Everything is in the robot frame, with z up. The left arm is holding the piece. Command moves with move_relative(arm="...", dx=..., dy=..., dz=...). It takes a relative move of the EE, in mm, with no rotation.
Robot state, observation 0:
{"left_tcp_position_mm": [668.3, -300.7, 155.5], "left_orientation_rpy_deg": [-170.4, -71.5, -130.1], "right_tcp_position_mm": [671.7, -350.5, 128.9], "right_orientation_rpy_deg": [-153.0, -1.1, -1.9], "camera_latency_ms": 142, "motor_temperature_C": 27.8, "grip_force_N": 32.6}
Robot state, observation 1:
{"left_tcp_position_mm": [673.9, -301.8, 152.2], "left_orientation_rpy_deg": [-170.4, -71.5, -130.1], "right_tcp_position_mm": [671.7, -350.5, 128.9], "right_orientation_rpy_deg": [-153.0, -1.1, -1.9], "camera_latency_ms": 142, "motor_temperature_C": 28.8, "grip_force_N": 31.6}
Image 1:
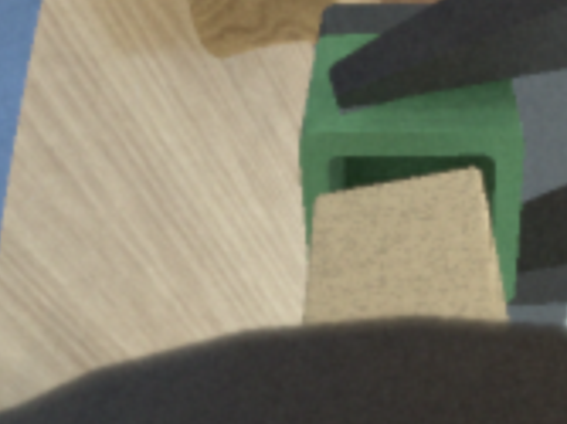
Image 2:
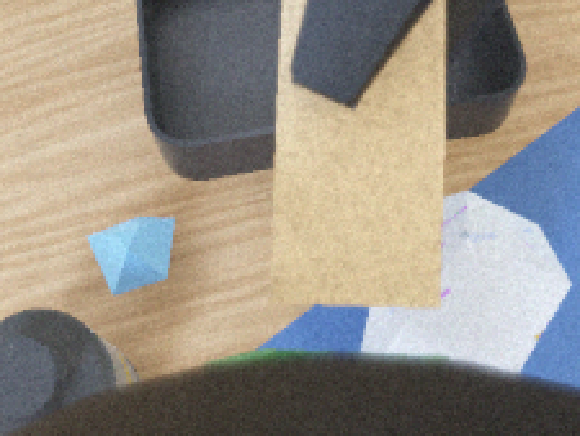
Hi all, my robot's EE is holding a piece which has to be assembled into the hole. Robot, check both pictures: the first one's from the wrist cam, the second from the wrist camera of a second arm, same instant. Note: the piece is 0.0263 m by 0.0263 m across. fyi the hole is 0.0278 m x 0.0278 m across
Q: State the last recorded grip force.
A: 31.6 N
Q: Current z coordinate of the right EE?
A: 128.9 mm
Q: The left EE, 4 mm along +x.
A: move_relative(arm="left", dx=4.0, dy=0.0, dz=0.0)
